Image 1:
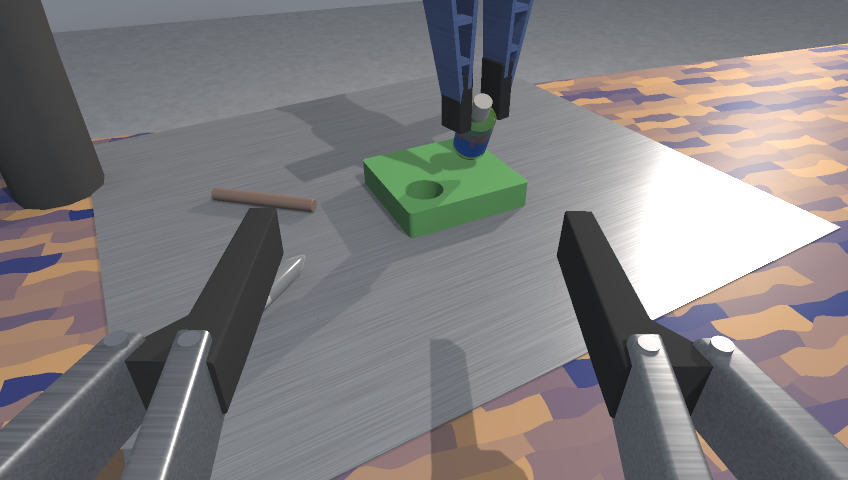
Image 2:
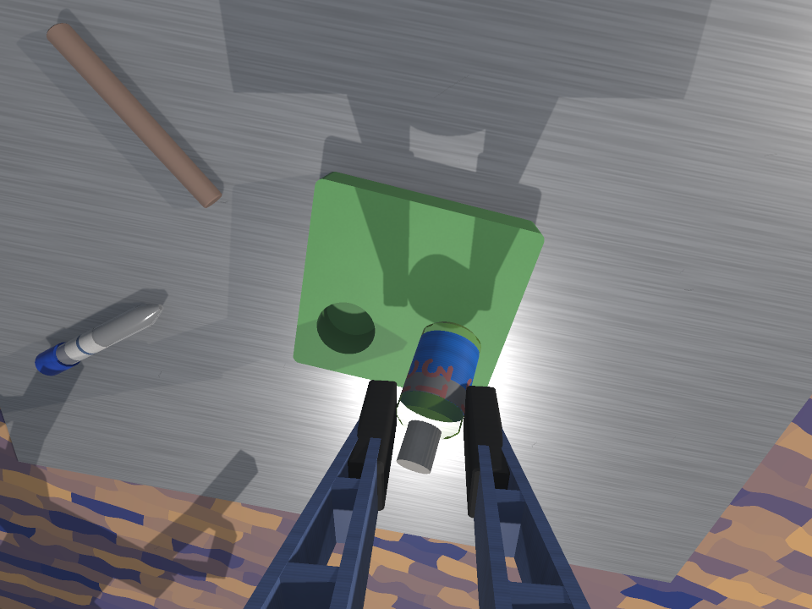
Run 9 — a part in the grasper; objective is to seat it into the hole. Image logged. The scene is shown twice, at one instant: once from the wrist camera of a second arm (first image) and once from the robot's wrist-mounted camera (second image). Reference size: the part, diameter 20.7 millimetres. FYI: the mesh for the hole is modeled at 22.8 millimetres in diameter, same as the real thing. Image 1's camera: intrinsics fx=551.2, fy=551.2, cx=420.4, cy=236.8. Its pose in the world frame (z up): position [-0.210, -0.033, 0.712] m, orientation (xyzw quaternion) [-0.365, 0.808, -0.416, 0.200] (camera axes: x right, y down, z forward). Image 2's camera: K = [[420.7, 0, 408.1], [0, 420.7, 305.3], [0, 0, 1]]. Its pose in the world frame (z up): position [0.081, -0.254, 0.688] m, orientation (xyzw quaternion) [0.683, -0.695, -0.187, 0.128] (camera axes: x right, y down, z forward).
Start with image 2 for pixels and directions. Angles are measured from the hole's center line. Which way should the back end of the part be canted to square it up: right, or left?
It should be canted right.
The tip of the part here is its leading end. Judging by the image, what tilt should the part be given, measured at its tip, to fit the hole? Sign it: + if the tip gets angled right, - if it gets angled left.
-8°
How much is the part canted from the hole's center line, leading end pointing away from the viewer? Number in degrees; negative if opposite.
-31
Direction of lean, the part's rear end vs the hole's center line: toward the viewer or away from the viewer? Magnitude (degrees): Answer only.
away, 31°
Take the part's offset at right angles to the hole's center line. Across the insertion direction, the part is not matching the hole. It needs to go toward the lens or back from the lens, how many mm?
Back from the lens, 13.5 mm.
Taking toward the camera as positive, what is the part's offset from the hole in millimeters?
13.5 mm
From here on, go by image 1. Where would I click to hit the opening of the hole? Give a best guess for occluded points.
[424, 189]
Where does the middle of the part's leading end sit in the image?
[468, 147]
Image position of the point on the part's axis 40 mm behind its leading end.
[481, 107]
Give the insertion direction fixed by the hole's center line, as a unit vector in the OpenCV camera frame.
[0.02, 0.82, 0.57]
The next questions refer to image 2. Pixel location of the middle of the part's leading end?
[452, 335]
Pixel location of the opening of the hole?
[345, 329]
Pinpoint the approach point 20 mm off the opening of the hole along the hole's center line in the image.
[333, 357]
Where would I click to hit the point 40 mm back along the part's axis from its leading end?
[419, 447]
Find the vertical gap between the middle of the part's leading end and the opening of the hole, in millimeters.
12.2 mm
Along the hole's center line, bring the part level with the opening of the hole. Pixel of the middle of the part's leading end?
[452, 319]
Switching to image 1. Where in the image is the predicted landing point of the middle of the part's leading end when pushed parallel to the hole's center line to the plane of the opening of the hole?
[468, 165]
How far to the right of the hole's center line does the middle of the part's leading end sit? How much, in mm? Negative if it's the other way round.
+26.7
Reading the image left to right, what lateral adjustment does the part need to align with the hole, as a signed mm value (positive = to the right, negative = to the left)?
-26.7 mm
